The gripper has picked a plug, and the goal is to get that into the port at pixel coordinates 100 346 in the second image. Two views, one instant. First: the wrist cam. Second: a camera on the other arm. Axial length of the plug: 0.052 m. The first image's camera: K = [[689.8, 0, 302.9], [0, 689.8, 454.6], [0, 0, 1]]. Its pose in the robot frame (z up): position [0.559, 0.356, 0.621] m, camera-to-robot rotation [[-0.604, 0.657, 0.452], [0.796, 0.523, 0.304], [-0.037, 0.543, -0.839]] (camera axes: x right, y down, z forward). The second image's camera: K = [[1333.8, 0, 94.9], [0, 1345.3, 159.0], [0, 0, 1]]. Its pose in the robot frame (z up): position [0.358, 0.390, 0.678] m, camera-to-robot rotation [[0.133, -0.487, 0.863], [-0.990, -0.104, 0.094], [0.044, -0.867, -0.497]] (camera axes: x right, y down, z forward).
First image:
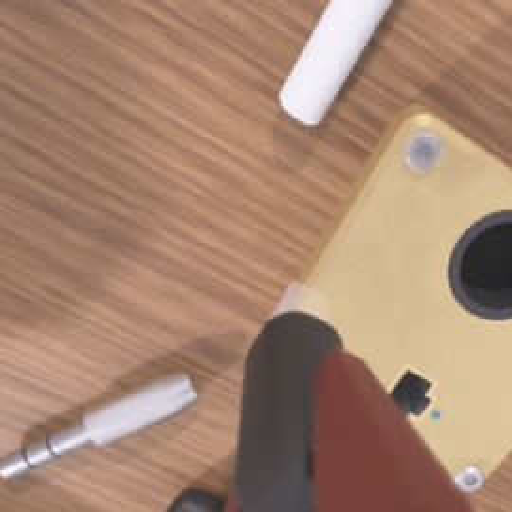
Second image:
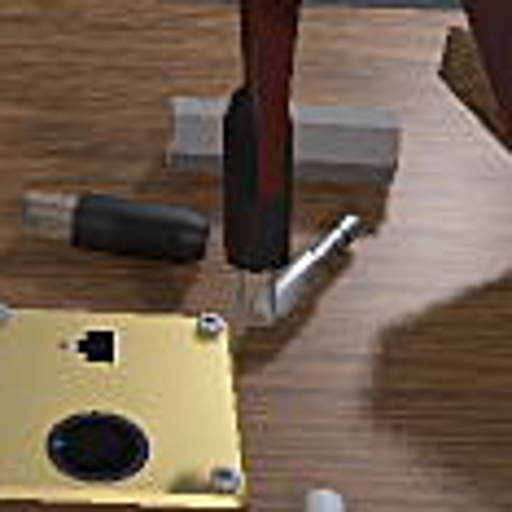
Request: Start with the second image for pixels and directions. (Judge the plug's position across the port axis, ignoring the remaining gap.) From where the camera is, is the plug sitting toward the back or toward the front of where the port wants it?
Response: front
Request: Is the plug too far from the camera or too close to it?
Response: Too close to the camera, by 7.8 mm.
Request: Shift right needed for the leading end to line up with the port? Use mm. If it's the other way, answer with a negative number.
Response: -34.6
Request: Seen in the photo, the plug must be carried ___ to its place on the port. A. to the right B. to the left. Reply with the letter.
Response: B
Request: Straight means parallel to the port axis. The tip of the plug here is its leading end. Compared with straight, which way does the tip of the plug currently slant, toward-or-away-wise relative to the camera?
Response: Toward the camera
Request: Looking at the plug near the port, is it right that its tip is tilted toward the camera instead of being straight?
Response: Yes
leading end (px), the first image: (293, 314)
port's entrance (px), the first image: (404, 397)
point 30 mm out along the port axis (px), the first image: (418, 473)
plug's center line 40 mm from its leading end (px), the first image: (296, 452)
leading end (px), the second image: (256, 312)
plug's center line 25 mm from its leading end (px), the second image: (257, 212)
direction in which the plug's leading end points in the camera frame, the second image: [0.05, 0.89, 0.46]
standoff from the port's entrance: 19.6 mm
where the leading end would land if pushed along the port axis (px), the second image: (247, 383)
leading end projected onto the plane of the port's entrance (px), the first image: (297, 278)
